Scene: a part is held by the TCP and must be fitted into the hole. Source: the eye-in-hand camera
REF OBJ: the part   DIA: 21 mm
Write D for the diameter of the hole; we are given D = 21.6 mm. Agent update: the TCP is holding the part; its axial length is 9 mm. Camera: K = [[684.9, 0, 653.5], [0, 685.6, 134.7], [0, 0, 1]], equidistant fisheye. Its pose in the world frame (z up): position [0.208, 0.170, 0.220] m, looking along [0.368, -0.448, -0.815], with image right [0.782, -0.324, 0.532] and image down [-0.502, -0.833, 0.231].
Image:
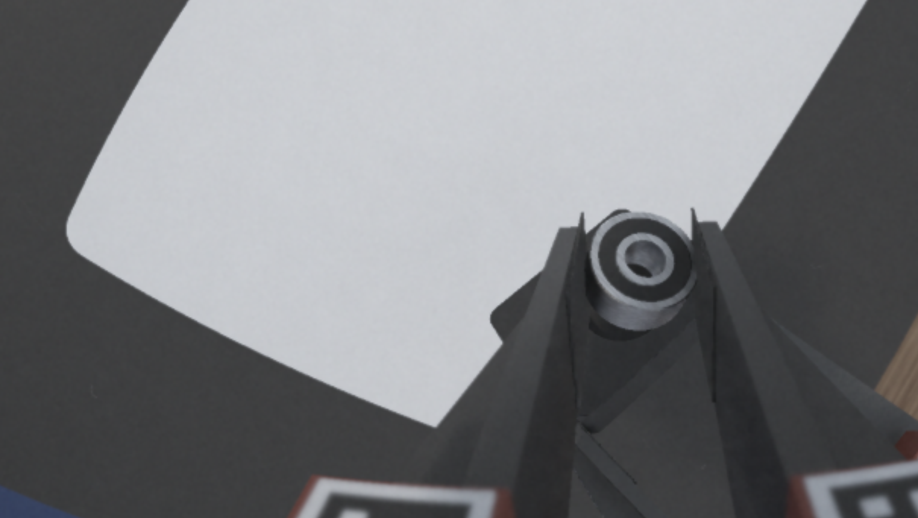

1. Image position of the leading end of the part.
[634, 281]

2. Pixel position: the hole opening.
[621, 300]

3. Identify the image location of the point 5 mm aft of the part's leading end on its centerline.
[640, 269]

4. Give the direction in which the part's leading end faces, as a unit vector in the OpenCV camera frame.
[-0.24, 0.62, 0.75]

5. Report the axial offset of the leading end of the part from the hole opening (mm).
32.6 mm

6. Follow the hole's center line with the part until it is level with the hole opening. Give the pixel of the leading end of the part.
[644, 343]

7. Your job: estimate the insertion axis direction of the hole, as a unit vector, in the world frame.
[0.00, -0.89, -0.46]

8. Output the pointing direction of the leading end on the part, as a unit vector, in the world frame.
[-0.22, -0.77, -0.59]

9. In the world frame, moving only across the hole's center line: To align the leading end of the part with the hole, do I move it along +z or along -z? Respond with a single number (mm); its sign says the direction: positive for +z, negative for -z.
-11.1

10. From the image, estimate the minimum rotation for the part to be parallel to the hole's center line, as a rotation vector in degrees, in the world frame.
[-10, -6, 11]

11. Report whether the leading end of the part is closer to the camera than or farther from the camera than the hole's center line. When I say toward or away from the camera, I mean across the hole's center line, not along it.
Closer

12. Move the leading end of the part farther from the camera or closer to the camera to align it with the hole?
Farther

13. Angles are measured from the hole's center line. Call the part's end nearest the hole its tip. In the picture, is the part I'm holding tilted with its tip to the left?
Yes

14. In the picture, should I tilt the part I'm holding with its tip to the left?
No
